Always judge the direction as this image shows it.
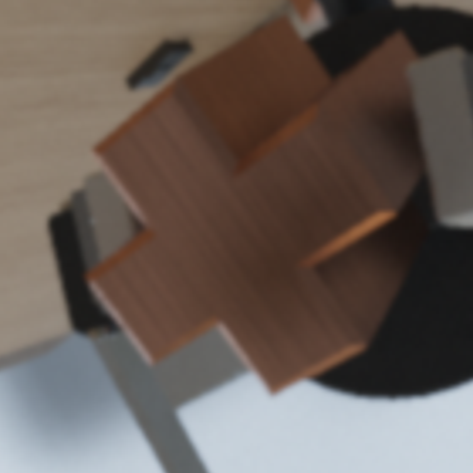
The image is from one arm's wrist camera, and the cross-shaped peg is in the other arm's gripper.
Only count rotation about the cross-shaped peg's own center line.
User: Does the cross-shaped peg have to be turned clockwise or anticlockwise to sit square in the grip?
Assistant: clockwise
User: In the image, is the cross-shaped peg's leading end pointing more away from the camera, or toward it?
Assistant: toward
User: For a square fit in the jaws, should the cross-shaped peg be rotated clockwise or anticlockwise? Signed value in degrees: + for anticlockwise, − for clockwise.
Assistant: -18
